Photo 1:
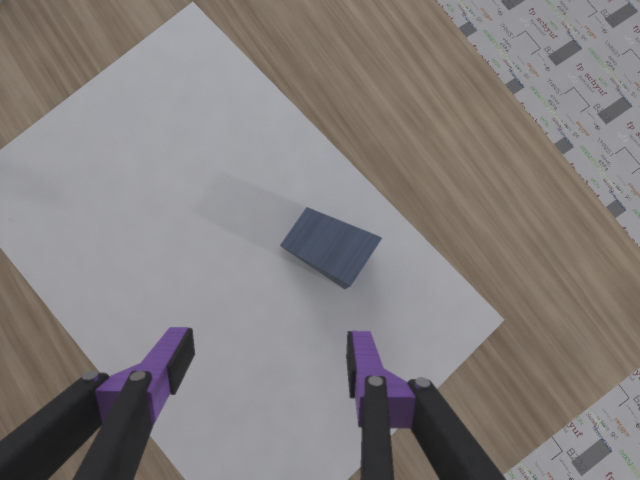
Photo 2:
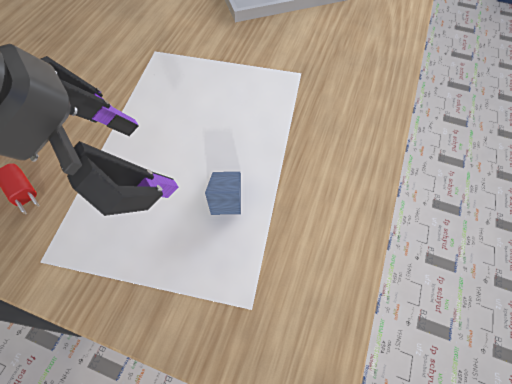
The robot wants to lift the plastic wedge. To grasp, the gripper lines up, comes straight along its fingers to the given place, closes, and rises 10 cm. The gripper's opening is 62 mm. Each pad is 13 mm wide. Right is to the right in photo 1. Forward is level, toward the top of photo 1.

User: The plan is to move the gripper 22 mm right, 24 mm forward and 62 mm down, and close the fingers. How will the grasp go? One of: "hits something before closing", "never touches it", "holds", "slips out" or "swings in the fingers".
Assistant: slips out

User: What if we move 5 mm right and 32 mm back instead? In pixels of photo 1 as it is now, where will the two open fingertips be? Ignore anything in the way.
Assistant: [203, 425] and [361, 428]

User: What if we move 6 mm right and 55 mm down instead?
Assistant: [236, 331] and [350, 334]
